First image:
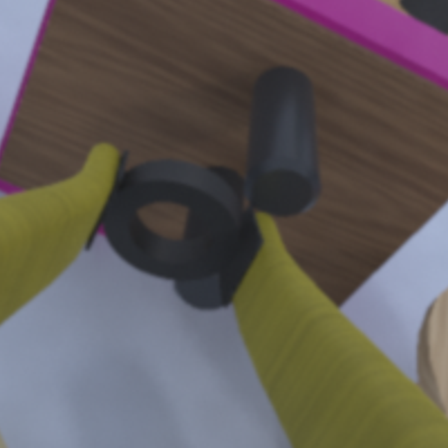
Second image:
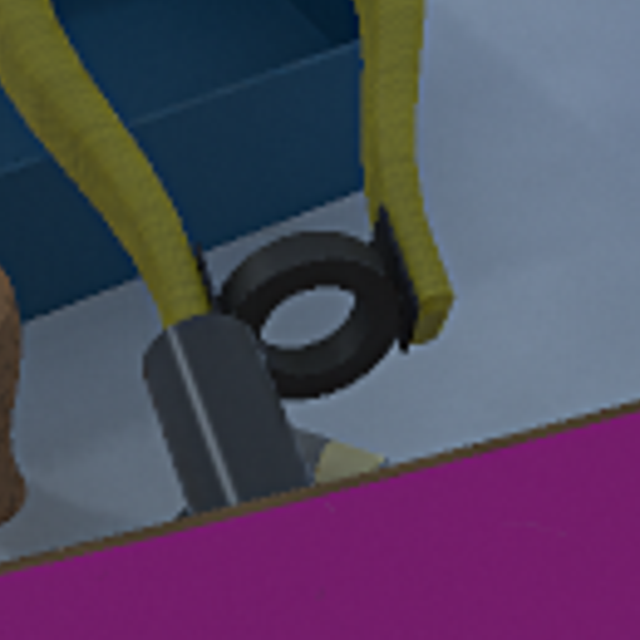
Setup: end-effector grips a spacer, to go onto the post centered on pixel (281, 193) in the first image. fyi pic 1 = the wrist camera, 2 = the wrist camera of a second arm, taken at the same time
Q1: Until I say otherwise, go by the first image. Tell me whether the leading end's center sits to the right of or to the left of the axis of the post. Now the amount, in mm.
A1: left, 24.5 mm
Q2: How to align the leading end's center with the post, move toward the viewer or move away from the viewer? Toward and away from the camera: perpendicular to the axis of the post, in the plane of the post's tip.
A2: toward
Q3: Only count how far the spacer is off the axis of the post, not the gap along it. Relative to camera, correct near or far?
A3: Near
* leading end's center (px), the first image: [175, 211]
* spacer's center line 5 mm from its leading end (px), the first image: [172, 226]
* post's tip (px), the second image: [196, 349]
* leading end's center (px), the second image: [314, 332]
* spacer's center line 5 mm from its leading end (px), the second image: [306, 313]
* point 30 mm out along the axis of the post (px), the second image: [153, 230]
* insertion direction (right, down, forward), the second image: [0.32, 0.62, -0.71]
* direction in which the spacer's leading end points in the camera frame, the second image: [0.31, 0.59, -0.74]
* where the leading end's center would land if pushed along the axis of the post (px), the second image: [330, 368]
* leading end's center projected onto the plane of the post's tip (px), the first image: [180, 188]
